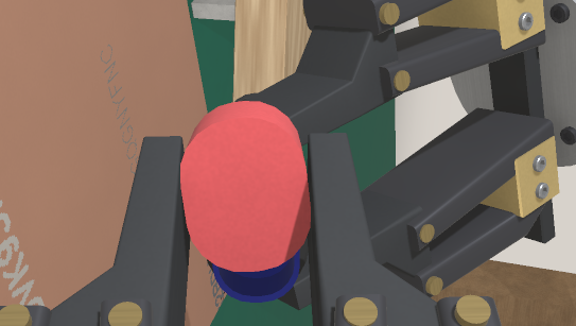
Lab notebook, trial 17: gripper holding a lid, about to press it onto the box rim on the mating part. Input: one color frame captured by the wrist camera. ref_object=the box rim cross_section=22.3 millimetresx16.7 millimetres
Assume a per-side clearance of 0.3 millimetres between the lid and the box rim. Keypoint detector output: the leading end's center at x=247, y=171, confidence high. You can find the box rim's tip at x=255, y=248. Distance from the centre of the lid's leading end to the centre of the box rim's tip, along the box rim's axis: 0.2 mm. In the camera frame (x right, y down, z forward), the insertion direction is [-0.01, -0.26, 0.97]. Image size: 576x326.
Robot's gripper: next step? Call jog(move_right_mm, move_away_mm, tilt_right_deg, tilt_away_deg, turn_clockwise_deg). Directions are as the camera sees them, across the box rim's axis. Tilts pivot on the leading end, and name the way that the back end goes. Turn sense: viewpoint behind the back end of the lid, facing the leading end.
jog(2.2, 15.1, 0, 0, 6)

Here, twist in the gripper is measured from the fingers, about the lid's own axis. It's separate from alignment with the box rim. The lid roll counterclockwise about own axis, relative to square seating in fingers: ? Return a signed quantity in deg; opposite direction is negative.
6
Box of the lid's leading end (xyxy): [189, 100, 305, 238]
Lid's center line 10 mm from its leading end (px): x=246, y=185
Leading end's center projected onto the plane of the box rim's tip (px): x=247, y=171
